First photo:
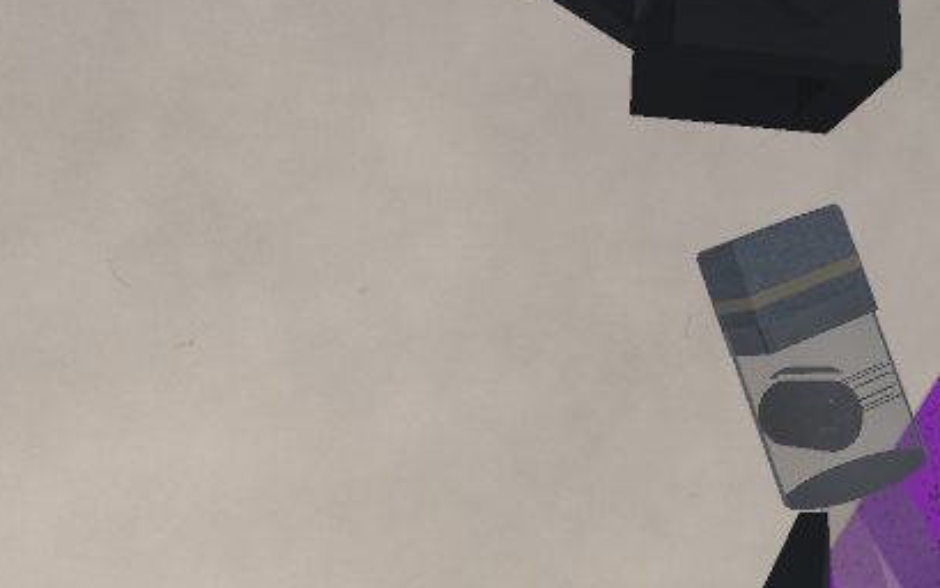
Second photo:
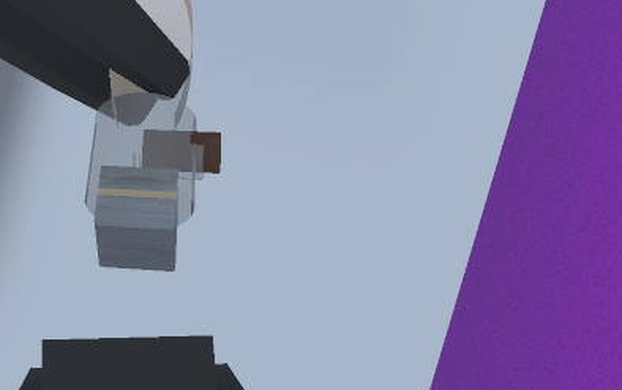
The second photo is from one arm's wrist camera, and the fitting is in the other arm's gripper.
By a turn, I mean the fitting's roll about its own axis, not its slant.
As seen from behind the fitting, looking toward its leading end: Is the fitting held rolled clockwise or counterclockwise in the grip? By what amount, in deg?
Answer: Clockwise, 26°
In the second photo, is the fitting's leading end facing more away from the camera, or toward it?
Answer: Toward
